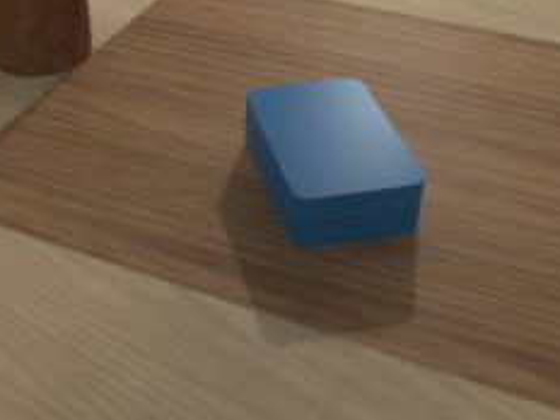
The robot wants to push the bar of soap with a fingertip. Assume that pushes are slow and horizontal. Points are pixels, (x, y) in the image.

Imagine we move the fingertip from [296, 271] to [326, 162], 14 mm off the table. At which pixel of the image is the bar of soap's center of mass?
[327, 156]

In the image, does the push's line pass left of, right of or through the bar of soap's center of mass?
Through it

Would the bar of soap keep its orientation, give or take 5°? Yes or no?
Yes
